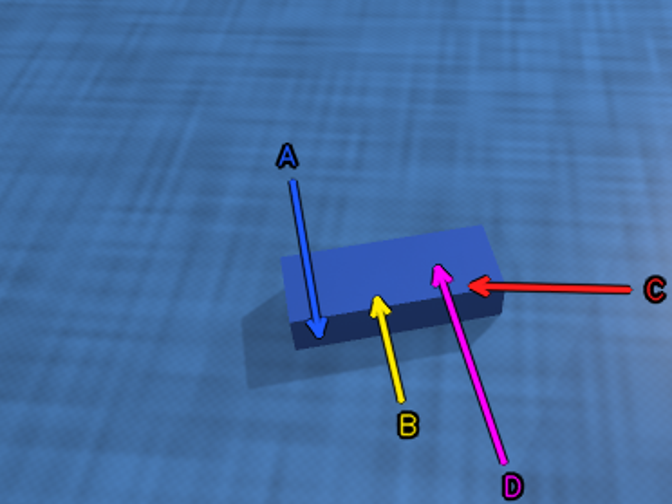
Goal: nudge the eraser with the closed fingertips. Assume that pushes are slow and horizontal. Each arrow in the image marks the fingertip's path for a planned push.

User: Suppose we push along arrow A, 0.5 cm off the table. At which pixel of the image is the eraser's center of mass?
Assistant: (391, 286)

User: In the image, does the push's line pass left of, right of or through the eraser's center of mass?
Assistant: Left of it

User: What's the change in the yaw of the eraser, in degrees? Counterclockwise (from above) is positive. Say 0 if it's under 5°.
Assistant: 51
